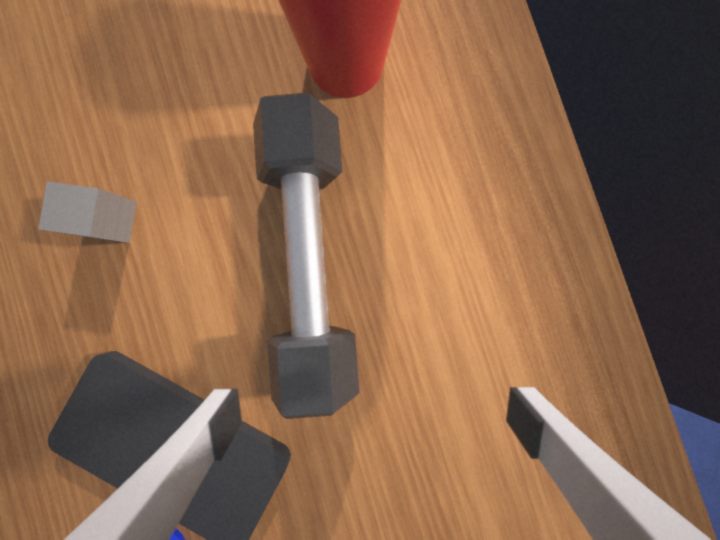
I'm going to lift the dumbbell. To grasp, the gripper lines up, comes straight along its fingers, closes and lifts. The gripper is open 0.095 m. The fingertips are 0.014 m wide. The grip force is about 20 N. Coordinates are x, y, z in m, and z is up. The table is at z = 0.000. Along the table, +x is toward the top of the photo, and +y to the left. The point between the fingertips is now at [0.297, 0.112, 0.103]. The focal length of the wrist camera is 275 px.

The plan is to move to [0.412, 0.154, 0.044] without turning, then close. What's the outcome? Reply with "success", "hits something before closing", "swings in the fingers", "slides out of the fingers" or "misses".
slides out of the fingers

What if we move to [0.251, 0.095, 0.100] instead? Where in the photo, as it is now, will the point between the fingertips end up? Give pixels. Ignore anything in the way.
[422, 531]

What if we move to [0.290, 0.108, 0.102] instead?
[386, 424]

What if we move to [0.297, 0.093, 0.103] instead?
[429, 404]

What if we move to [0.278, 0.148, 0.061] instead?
[299, 406]
